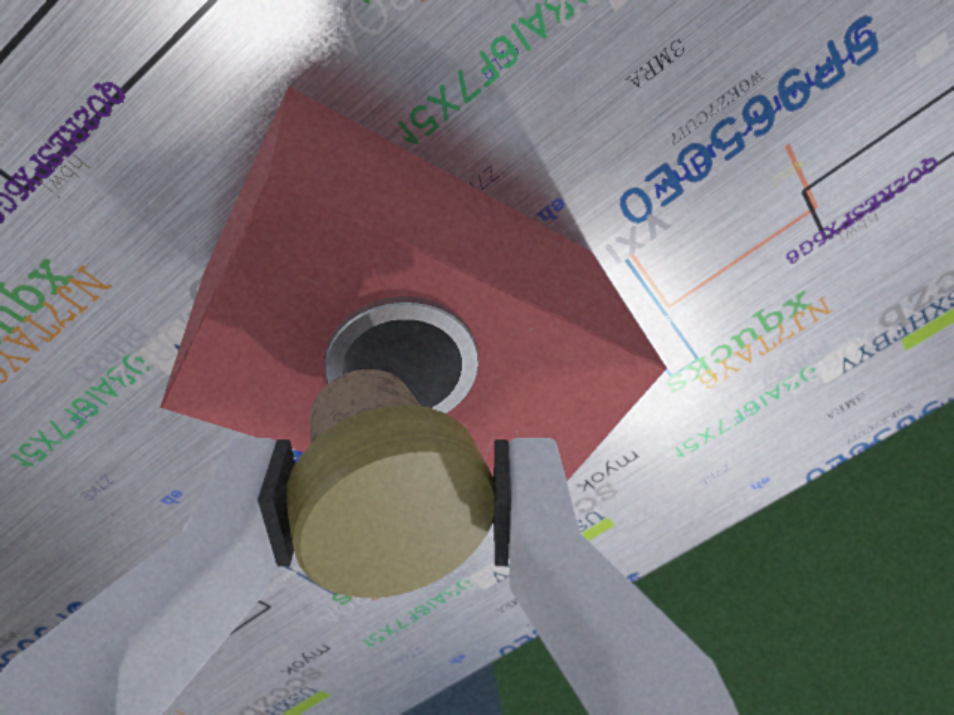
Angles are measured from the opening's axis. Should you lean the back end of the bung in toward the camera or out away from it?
away
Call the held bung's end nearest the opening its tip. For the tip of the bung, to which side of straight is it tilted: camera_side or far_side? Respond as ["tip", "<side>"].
["tip", "far_side"]
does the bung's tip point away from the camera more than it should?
yes
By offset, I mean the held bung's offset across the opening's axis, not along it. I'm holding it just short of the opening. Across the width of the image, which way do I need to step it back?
To the right.
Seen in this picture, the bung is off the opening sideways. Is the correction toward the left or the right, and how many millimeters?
Toward the right, 9 mm
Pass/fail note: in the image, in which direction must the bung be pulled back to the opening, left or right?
Right
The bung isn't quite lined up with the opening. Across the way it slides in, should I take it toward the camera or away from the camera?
toward
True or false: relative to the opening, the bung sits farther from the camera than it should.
True
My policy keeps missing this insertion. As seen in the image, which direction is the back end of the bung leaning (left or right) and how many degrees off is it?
Right, 10 degrees
